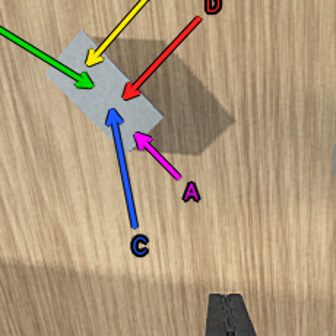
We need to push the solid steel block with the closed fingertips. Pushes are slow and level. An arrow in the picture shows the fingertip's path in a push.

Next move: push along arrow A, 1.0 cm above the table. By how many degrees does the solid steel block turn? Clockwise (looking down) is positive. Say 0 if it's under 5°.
0
